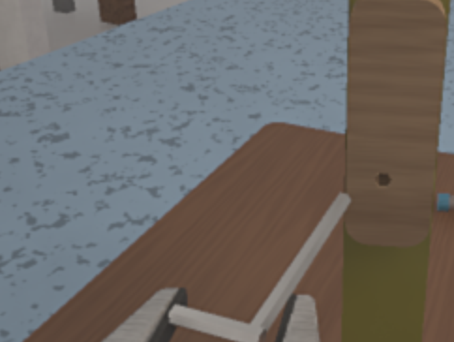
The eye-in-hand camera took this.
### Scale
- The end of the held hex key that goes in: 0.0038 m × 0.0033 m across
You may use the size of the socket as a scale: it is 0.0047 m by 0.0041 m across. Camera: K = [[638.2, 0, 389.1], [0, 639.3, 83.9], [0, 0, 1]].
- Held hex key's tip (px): (344, 198)
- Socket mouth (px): (383, 180)
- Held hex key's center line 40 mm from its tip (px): (270, 309)
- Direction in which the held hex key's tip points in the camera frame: [0.29, -0.37, 0.88]
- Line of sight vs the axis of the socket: 32 degrees
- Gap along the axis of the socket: 18 mm
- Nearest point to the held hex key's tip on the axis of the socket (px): (379, 219)
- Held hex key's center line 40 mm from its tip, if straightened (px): (323, 315)

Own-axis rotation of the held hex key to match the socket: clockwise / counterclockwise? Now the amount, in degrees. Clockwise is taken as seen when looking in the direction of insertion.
Can't tell exactly from this view: somewhere between 25 degrees clockwise and 12 degrees counterclockwise. I'd look again from closer, or from another side.

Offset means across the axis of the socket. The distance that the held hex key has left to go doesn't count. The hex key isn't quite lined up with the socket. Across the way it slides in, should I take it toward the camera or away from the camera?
away

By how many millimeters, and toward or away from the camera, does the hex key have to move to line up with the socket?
5 mm away from the camera.

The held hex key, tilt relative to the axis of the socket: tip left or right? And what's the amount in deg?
Right, 15 degrees

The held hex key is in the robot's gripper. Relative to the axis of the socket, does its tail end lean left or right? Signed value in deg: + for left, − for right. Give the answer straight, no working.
15

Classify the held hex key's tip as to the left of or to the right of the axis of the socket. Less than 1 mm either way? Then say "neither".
Left

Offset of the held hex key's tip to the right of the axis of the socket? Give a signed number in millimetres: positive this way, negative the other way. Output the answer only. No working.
-9

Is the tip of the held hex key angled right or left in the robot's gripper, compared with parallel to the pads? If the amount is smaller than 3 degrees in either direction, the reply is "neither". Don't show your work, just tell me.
Right
